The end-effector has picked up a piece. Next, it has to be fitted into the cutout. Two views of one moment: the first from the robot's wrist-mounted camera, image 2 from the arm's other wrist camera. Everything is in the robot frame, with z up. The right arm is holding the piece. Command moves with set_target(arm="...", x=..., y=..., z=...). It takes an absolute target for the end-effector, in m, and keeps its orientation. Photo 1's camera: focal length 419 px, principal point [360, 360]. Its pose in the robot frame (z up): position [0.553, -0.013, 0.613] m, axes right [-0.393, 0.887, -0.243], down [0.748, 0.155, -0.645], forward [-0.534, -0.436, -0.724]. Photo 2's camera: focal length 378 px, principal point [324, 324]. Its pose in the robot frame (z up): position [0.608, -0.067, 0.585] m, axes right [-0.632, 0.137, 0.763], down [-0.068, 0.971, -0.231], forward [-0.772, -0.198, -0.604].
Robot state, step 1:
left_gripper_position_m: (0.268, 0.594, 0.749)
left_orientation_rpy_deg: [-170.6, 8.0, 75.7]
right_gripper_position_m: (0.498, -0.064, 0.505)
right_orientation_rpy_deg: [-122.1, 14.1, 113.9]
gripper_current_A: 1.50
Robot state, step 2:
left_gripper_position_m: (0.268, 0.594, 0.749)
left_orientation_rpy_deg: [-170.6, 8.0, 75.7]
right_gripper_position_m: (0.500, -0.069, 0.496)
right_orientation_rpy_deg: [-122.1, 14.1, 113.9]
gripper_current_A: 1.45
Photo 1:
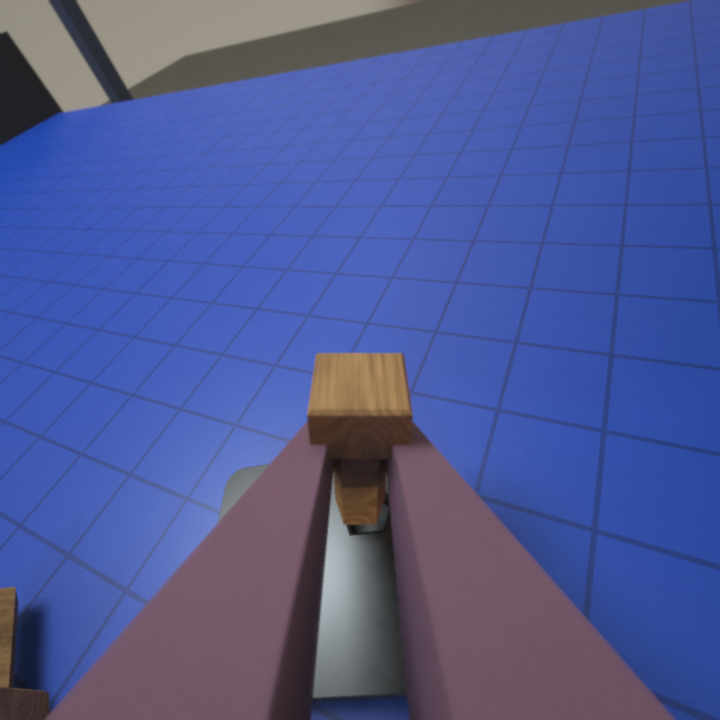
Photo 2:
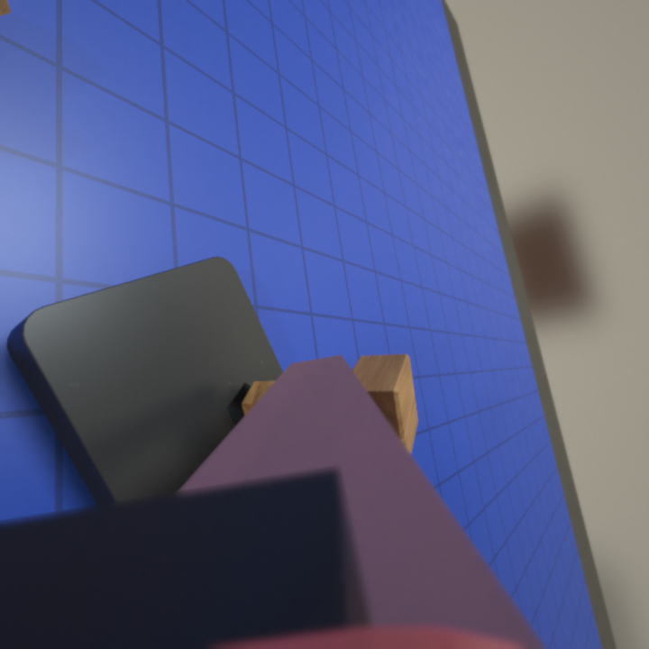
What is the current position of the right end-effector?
(0.500, -0.069, 0.496)
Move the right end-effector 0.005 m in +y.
set_target(arm="right", x=0.500, y=-0.064, z=0.496)
